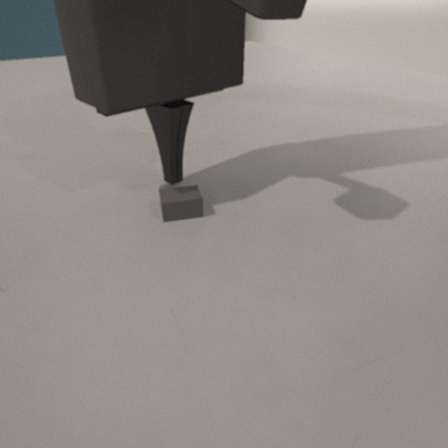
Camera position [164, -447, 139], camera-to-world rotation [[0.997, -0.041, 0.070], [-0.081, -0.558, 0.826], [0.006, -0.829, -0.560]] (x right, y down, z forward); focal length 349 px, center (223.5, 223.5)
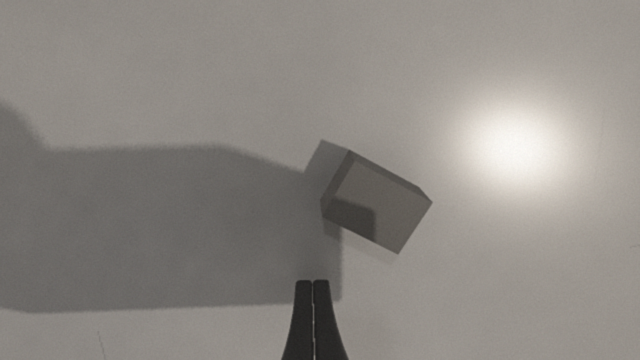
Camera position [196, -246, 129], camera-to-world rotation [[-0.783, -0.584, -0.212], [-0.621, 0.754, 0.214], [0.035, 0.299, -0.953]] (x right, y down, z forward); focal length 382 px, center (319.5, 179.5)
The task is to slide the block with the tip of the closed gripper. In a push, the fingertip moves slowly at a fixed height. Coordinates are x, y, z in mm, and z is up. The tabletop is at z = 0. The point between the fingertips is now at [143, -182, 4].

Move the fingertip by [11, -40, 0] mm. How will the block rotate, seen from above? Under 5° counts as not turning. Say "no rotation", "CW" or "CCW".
CW
